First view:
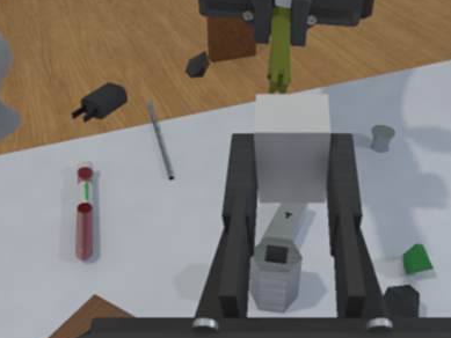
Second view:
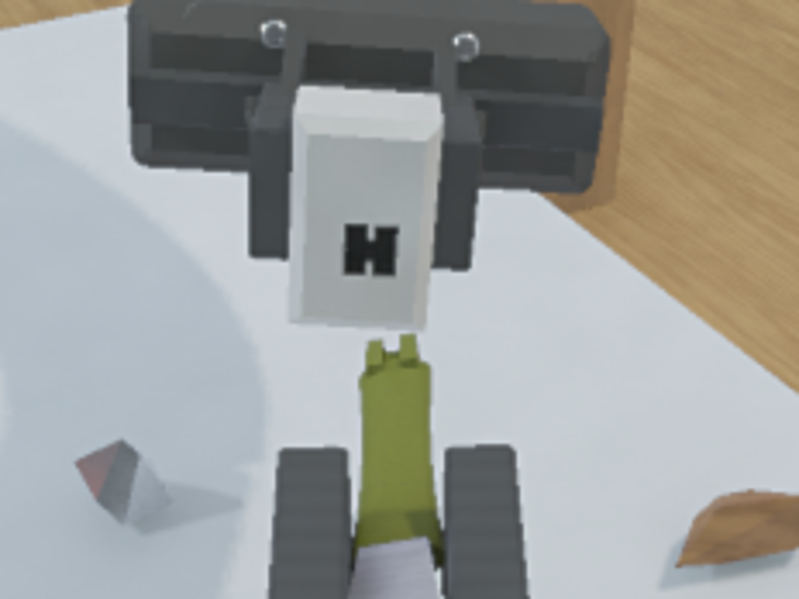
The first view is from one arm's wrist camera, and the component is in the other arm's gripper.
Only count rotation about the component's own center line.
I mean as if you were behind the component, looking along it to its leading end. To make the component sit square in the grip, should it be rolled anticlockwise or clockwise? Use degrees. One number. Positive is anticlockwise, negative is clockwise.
-10
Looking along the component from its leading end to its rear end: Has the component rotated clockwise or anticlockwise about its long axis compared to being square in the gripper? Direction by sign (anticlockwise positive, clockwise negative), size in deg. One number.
-10
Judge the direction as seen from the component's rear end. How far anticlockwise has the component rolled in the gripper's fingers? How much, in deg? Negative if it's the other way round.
10
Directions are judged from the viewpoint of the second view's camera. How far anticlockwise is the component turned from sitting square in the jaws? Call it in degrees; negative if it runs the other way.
10
